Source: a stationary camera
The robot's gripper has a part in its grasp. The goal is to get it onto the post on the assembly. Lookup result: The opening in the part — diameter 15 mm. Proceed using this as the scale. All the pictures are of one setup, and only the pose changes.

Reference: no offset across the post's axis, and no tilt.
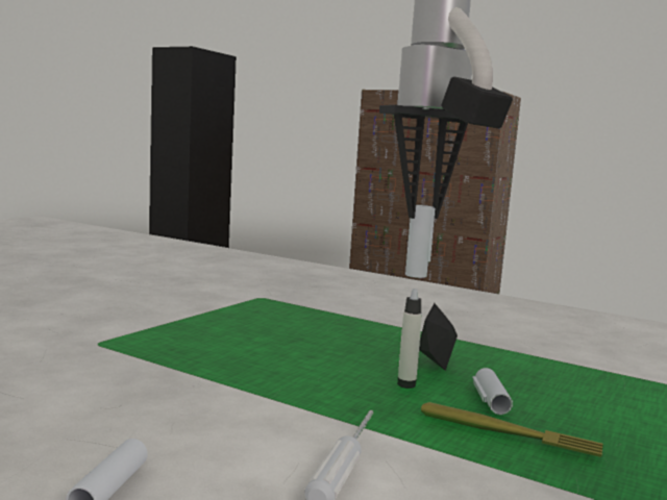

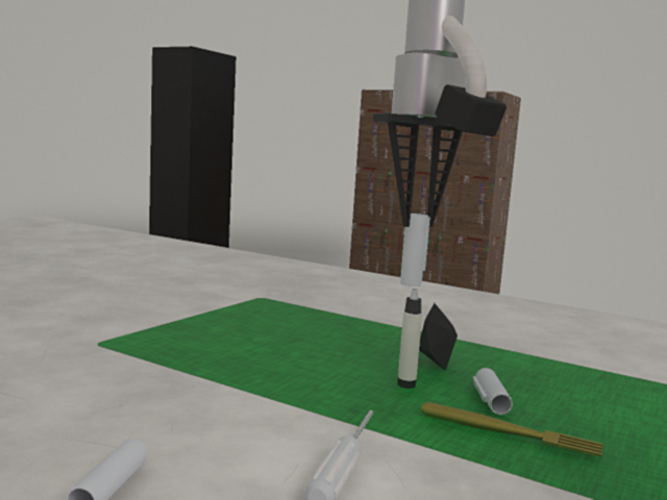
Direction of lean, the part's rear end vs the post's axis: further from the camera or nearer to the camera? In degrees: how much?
0 deg
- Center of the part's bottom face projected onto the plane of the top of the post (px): [410, 290]
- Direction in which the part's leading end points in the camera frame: [-0.06, 0.98, 0.17]

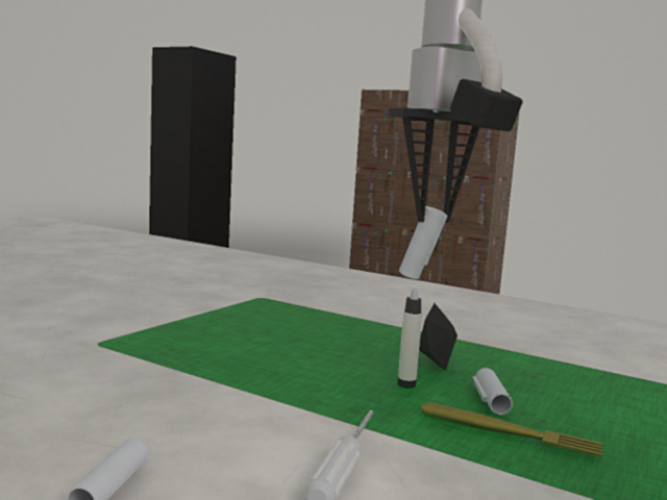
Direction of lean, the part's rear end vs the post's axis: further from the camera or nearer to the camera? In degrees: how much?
Nearer, 7 deg
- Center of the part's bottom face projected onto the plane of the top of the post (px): [407, 289]
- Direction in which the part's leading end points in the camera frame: [-0.33, 0.89, 0.30]

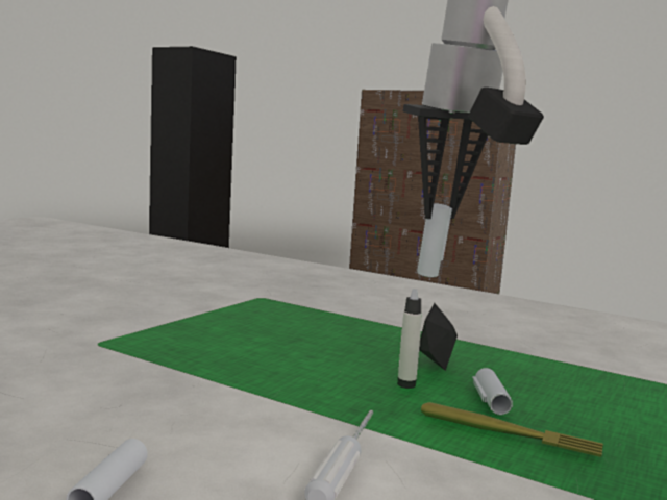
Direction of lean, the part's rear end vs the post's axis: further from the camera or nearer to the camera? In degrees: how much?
Nearer, 8 deg
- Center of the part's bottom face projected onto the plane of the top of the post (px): [426, 289]
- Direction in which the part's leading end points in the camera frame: [-0.11, 0.94, 0.31]

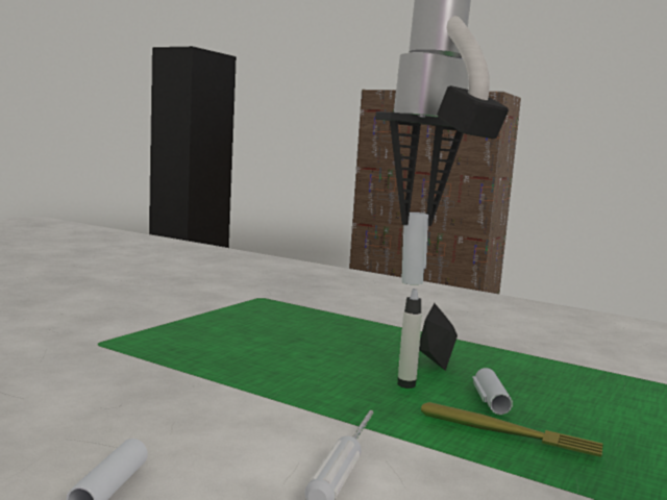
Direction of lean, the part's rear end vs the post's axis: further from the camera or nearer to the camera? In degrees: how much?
0 deg
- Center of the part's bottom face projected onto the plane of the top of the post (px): [411, 289]
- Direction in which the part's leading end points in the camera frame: [-0.02, 0.99, 0.16]

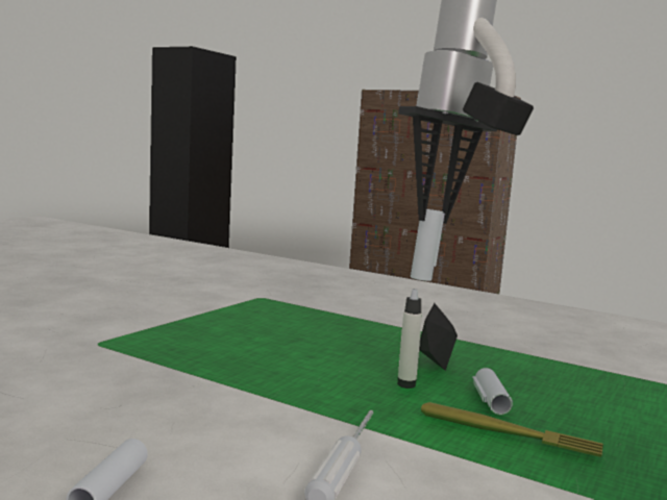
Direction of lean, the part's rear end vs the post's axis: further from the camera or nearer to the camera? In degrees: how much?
Further, 3 deg
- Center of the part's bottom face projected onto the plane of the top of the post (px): [420, 289]
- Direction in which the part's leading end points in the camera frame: [-0.14, 0.98, 0.12]

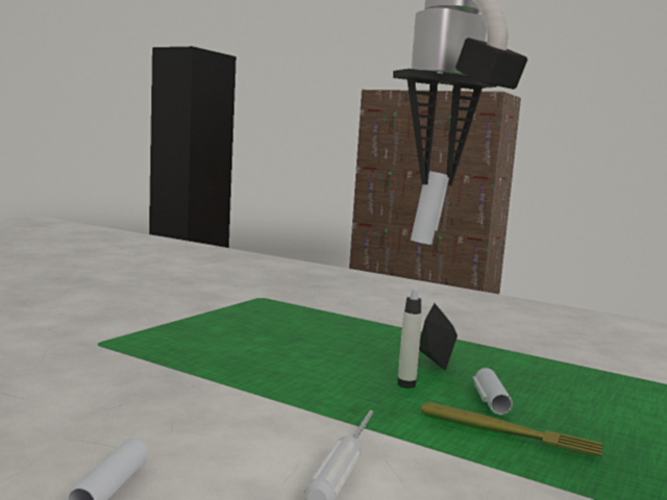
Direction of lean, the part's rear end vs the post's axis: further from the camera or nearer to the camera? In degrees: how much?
Further, 6 deg
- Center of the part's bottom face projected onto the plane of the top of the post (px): [416, 289]
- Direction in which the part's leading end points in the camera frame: [-0.21, 0.98, 0.08]

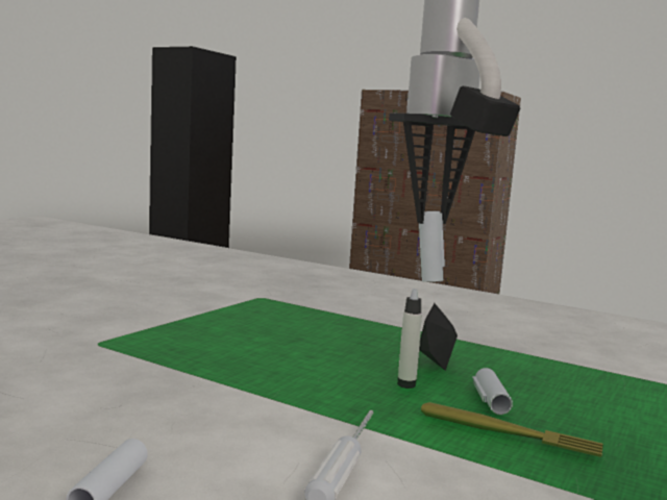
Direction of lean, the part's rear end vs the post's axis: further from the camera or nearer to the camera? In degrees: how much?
Further, 8 deg
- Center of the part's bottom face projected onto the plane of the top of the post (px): [431, 289]
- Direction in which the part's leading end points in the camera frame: [0.05, 1.00, 0.00]
